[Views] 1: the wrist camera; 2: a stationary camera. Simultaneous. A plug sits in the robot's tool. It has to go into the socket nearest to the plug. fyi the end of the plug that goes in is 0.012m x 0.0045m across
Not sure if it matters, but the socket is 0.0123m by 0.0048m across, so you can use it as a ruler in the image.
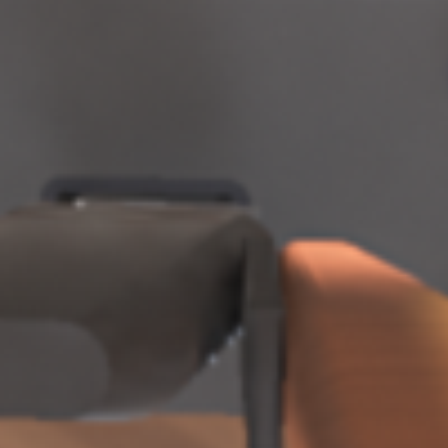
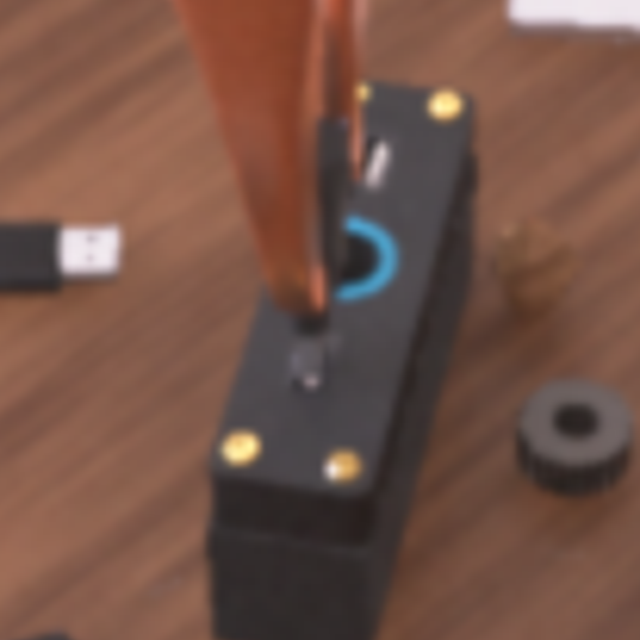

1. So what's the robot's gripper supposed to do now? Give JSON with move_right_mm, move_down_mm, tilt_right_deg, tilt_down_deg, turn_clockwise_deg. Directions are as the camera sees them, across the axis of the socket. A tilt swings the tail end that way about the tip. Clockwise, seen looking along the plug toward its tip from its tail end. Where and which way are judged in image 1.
{"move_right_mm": -2.0, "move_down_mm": 0.1, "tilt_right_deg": 7, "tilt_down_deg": 3, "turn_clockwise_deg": 1}
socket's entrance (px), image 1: (144, 227)
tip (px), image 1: (170, 235)
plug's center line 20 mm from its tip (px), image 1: (107, 280)
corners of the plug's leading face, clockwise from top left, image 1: (84, 199), (258, 205), (258, 271), (84, 265)
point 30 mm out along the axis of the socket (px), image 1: (104, 321)
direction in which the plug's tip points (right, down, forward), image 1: [0.19, -0.15, 0.97]
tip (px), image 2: (310, 358)
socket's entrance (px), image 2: (312, 361)
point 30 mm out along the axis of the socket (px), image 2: (310, 247)
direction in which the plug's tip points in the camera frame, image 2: [-0.04, 0.67, 0.74]
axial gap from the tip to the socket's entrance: 0.003 m
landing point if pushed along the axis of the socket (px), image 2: (310, 369)
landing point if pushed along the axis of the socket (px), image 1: (173, 227)
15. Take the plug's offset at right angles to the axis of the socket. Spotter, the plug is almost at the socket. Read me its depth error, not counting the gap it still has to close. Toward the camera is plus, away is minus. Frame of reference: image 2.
+2 mm
